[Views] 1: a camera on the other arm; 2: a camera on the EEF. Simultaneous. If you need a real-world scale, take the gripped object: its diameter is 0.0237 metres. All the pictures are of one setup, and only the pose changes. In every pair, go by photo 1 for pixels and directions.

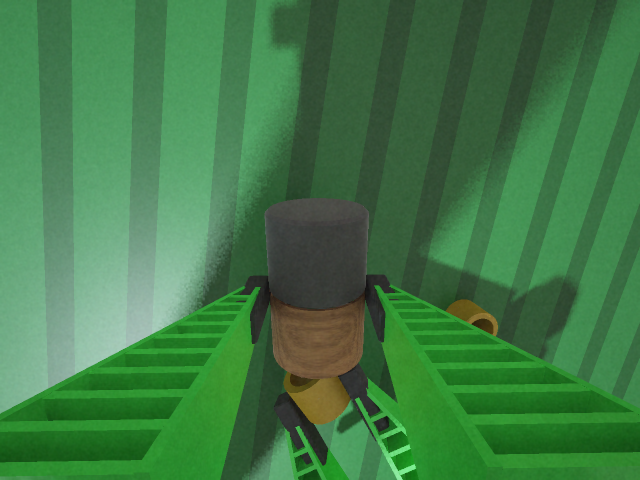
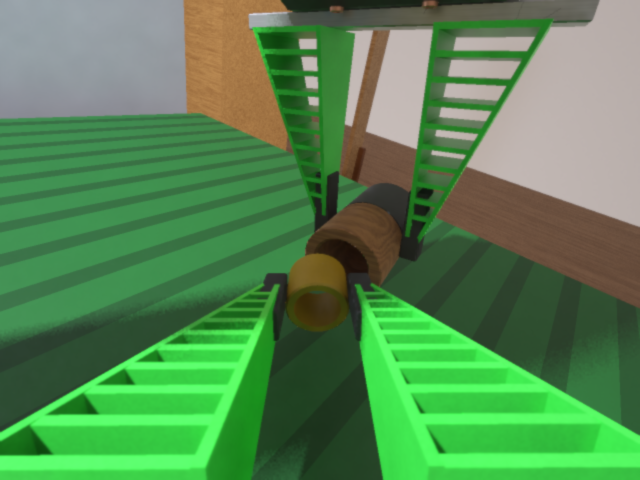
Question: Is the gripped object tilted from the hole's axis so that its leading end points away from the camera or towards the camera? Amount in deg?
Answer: away, 2°
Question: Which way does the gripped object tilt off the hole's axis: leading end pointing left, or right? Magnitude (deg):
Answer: left, 30°
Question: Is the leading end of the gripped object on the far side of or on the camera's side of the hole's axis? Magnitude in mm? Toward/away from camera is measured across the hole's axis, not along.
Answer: far side, 0.3 mm
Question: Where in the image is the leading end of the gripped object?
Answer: [306, 369]

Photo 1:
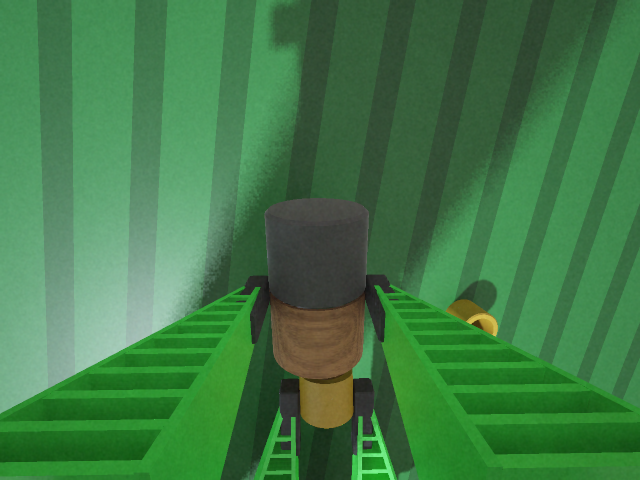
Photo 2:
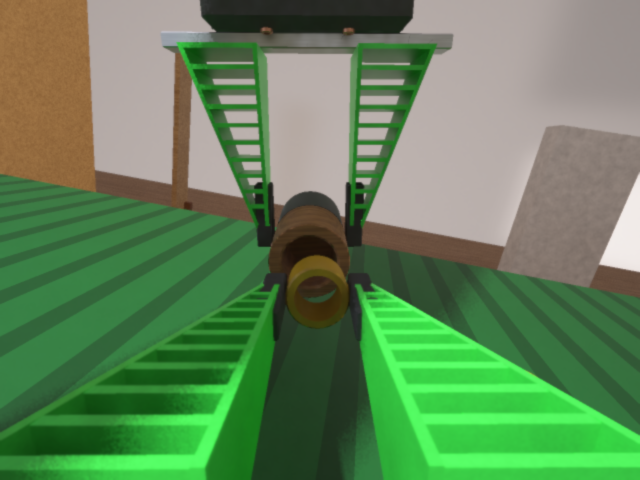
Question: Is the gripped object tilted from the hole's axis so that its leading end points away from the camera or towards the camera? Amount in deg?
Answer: away, 13°
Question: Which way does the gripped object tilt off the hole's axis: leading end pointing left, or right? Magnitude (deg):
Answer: left, 1°
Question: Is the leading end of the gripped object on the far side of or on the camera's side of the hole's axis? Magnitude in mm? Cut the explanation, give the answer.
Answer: far side, 2.6 mm
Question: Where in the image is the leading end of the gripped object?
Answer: [325, 369]

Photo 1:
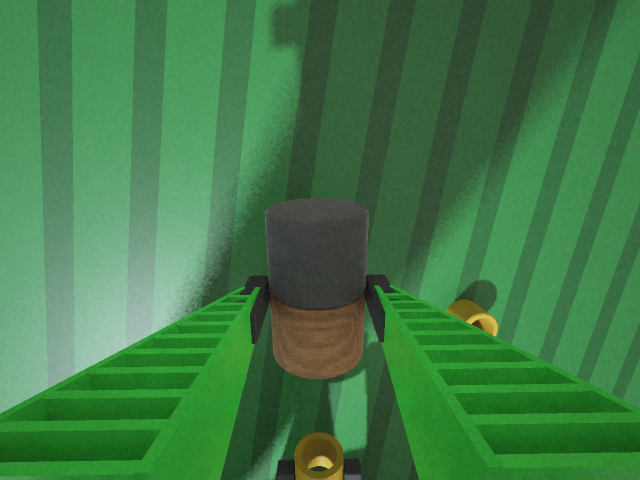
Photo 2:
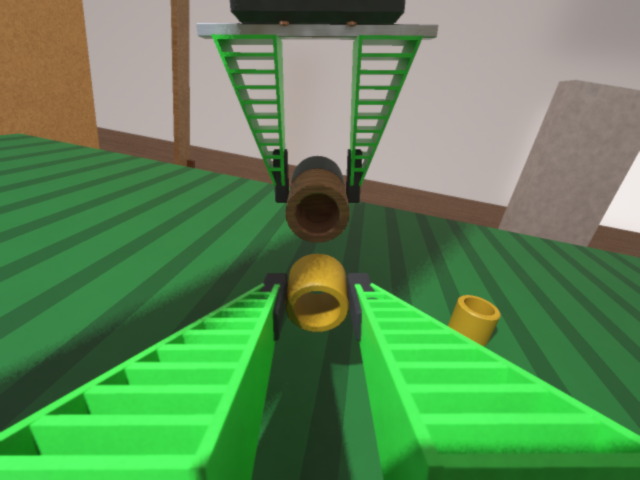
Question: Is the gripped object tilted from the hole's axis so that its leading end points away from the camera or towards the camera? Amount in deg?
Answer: 0°
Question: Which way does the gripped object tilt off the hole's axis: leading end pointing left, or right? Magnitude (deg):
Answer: 0°
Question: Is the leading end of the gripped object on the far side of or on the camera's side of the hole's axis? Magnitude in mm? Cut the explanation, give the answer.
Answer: 0.0 mm
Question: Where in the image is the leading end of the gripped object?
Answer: [319, 453]

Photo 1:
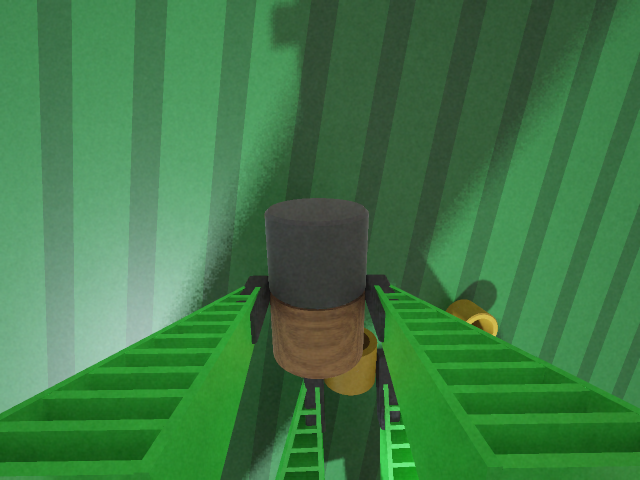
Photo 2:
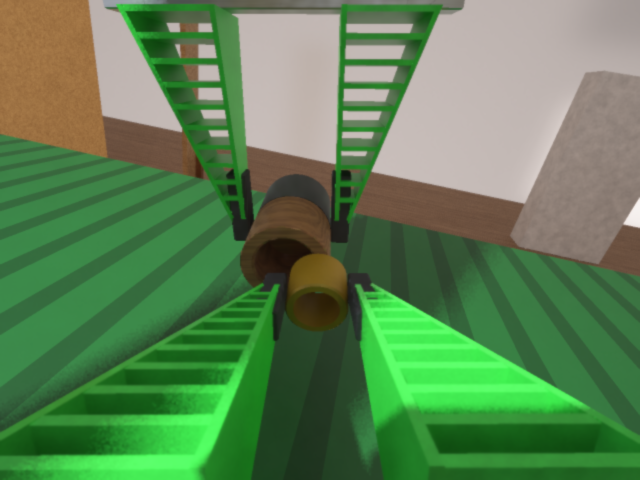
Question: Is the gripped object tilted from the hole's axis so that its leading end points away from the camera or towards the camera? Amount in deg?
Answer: 0°
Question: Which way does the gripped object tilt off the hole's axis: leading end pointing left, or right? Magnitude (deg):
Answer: 0°
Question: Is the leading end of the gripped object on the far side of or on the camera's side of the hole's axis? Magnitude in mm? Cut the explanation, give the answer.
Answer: far side, 5.9 mm
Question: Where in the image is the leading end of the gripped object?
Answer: [349, 339]

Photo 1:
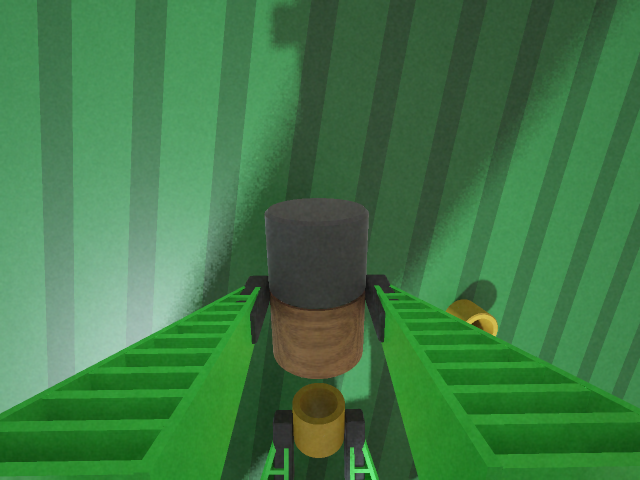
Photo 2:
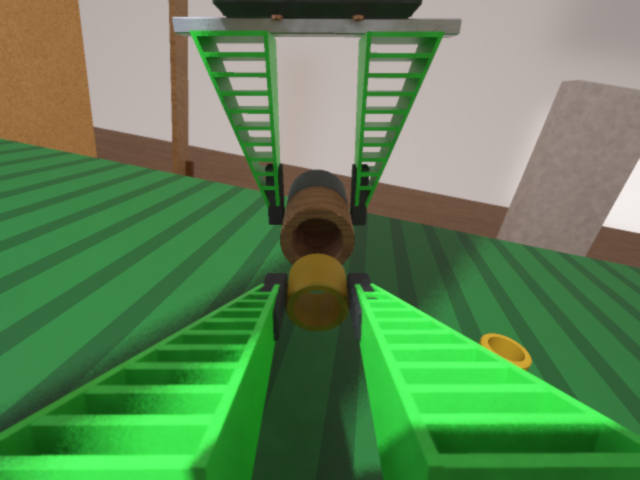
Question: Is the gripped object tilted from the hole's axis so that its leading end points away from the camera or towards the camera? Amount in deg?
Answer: 0°
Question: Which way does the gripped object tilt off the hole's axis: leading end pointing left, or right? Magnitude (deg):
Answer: 0°
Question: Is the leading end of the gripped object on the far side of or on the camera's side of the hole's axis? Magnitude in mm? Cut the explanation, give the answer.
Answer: 0.0 mm
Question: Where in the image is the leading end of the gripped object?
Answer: [318, 402]

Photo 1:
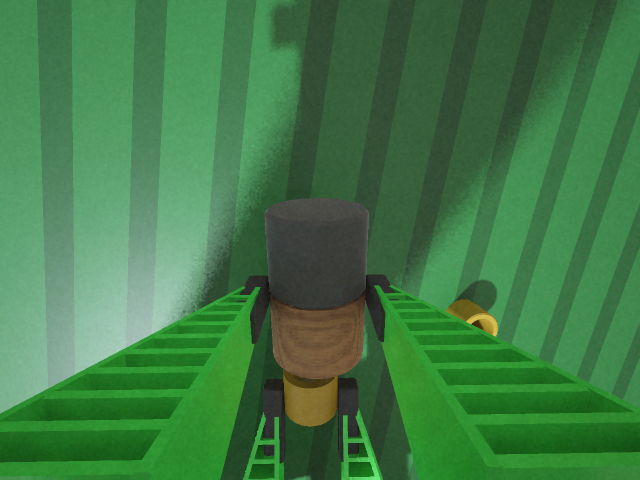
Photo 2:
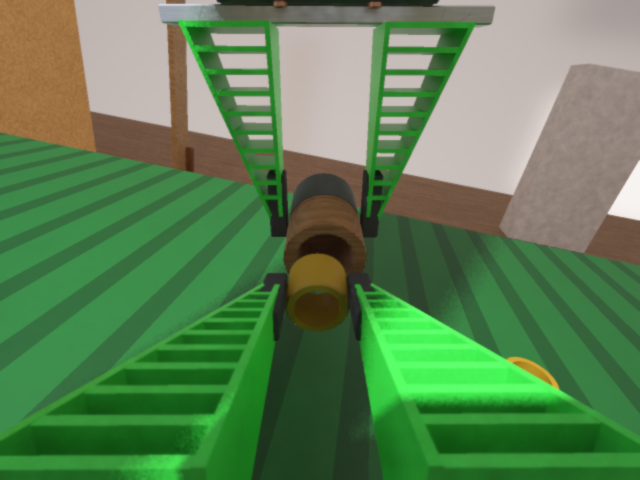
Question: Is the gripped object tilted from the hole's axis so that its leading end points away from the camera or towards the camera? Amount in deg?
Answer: away, 2°
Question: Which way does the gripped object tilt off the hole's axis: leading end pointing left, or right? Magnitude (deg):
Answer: 0°
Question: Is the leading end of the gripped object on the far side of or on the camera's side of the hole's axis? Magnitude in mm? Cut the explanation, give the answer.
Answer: far side, 0.8 mm
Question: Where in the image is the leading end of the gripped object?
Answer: [310, 369]
